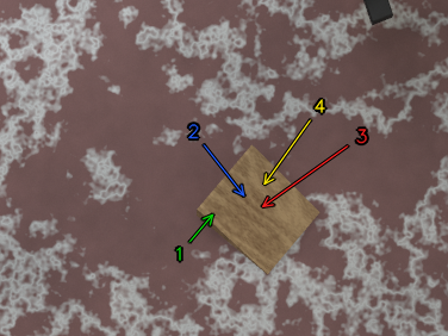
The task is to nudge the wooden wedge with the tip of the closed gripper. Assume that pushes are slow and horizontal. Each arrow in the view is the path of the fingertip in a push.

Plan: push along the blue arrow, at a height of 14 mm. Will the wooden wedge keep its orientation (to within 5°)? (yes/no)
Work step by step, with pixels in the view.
The push goes from (204, 145) to (243, 195).
In the view, it goes mostly down.
The center of mass is at (249, 204).
The push's line passes through the center of mass.
Pushing down, through the center of mass, slides it with almost no turn.
Answer: yes
